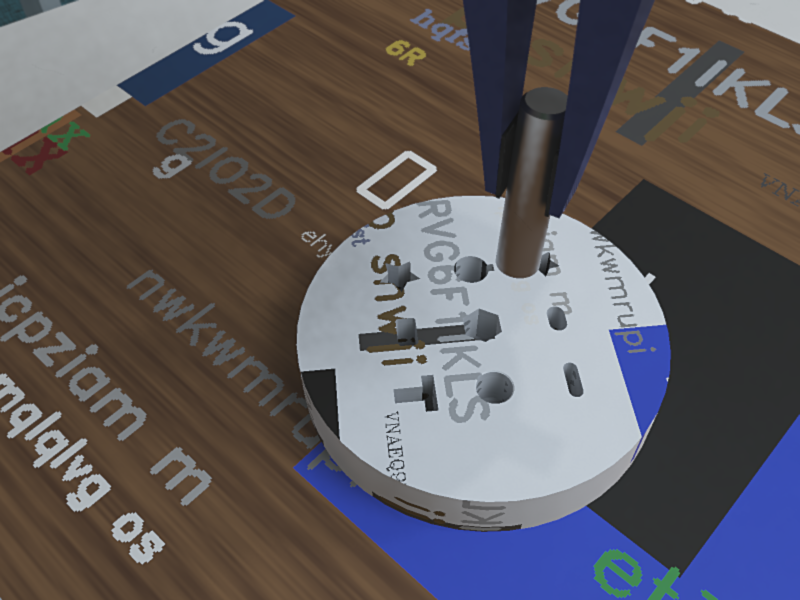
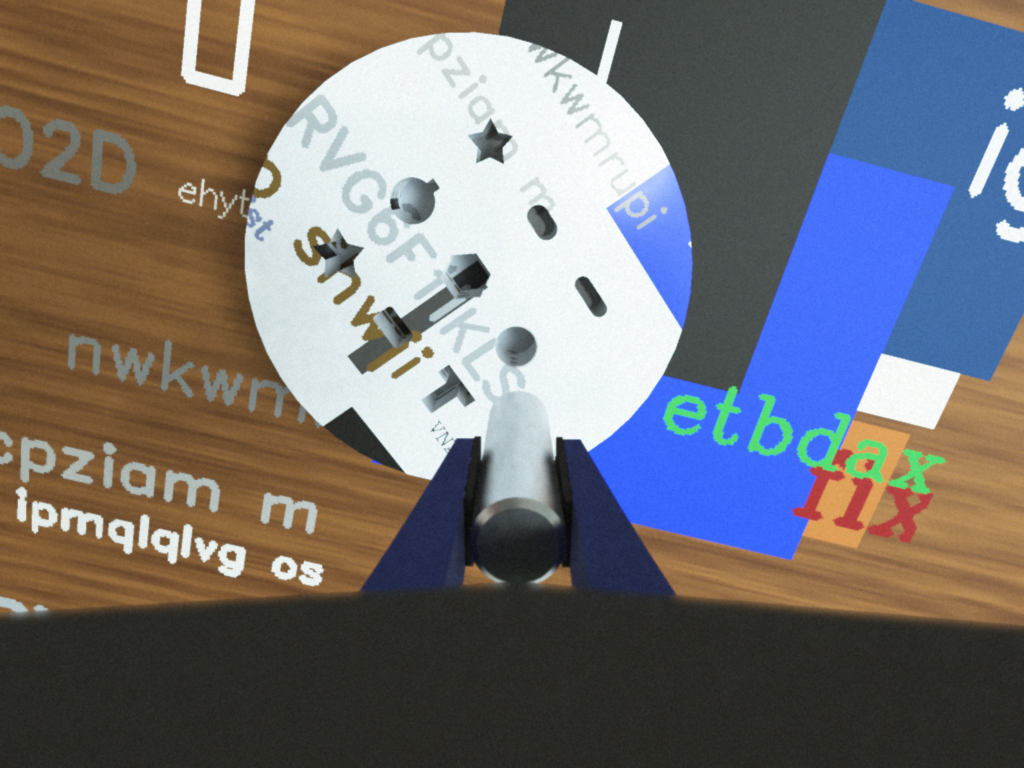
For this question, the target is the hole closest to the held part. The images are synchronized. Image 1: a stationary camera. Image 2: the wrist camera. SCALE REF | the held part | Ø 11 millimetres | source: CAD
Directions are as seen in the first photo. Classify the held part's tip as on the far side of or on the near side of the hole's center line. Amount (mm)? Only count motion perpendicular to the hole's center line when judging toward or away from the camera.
far side, 0.5 mm

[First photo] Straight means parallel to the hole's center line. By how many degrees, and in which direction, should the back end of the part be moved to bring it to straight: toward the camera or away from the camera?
4°, toward the camera

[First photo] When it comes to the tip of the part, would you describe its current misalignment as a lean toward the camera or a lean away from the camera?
Toward

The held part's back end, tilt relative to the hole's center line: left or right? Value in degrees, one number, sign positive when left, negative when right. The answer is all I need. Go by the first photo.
-1

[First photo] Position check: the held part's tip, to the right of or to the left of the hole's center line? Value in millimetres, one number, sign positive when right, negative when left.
1.1

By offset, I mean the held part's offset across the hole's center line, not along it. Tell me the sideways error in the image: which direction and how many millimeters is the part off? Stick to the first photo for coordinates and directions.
Right, 1.1 mm

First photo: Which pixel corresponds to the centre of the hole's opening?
(494, 386)

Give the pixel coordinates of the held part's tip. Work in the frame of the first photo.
(517, 264)

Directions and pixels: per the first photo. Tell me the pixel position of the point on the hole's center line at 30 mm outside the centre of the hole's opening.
(502, 329)

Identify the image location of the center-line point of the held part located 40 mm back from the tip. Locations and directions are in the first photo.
(540, 137)

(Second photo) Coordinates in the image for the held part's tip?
(518, 418)

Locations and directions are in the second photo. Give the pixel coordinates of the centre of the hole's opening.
(515, 347)

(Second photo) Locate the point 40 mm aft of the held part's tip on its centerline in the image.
(518, 509)

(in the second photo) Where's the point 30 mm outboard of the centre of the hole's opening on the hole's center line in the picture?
(514, 379)

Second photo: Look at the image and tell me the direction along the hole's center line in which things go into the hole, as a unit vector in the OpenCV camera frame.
[0.02, -0.30, 0.96]

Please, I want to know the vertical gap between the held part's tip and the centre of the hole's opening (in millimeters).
57.6 mm

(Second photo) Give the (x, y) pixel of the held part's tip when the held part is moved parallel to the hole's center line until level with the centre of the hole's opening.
(519, 344)

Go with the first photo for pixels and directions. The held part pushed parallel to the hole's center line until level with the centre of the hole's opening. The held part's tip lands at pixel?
(498, 386)
